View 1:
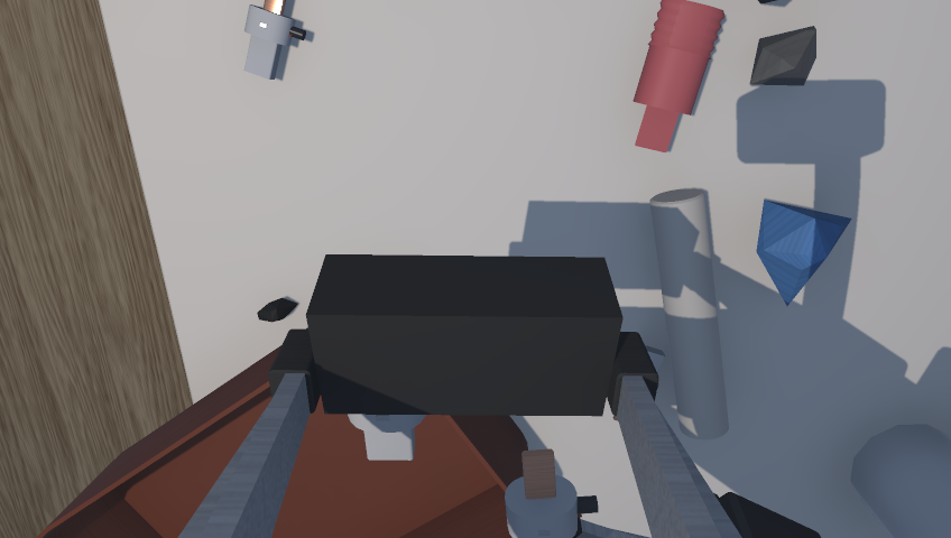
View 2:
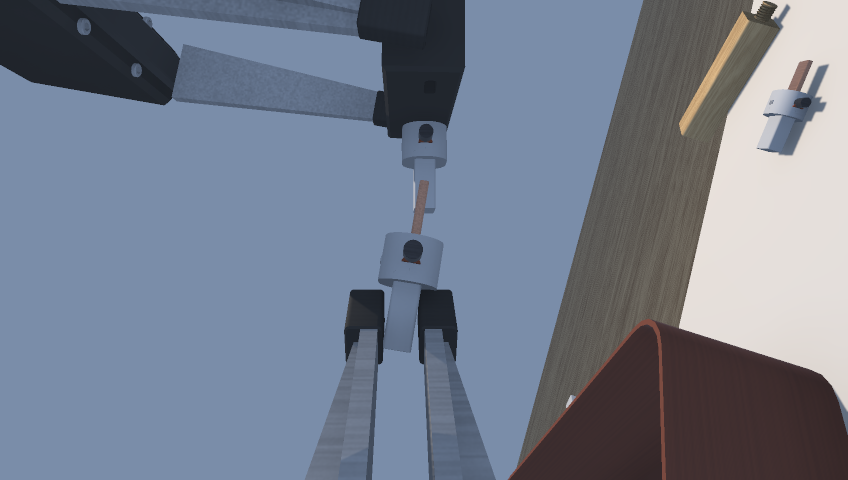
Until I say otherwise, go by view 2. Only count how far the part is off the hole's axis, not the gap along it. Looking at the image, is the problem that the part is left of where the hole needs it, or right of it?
It's left of it.
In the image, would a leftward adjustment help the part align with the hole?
No
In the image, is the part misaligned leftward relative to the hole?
Yes
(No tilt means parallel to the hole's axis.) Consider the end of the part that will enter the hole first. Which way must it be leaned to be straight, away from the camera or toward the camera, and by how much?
Toward the camera, 7.0°
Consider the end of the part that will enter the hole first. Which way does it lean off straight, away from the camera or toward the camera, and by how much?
Away from the camera, 7.0°
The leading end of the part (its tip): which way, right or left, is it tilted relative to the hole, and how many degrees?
Right, 9.0°
